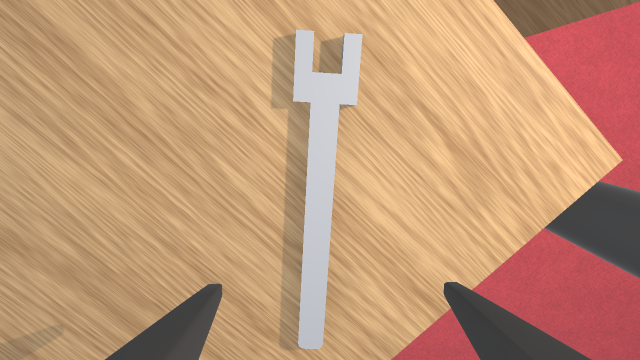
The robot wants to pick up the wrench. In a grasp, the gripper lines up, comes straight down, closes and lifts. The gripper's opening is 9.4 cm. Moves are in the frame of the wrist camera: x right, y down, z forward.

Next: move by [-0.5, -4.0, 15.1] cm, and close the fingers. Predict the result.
It's held firmly, and lifts cleanly.
